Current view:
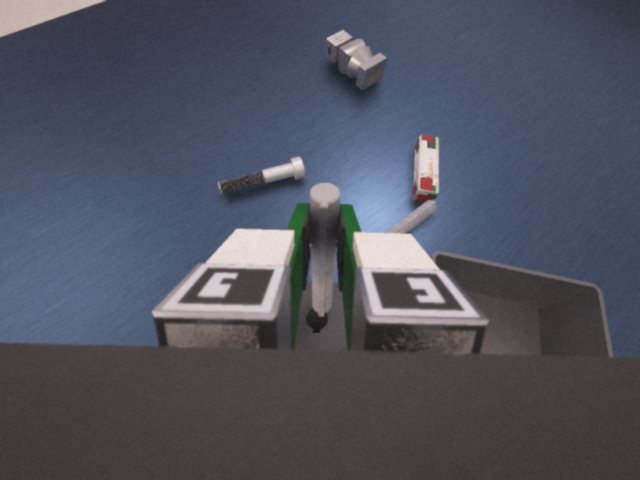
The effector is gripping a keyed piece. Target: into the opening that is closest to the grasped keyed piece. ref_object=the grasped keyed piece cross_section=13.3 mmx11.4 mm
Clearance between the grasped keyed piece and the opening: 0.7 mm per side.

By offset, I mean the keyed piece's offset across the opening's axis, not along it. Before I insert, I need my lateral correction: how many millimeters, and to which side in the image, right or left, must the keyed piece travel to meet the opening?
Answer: 2 mm, left
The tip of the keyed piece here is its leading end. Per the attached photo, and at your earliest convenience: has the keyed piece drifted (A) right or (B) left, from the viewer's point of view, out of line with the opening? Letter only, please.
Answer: A
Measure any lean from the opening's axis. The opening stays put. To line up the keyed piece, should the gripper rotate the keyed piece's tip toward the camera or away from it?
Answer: Rotate the tip 5° away from the camera.
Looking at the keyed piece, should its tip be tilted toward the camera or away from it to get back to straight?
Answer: away
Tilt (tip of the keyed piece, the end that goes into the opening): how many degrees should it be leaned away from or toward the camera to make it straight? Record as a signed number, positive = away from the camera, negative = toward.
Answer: 5°
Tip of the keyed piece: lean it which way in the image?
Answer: Left
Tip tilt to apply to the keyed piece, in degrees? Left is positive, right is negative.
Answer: +2°
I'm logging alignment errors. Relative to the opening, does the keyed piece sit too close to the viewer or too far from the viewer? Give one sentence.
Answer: It sits too far from the viewer.
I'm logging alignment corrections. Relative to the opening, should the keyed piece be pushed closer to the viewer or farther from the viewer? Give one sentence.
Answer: It should be pushed closer to the viewer.
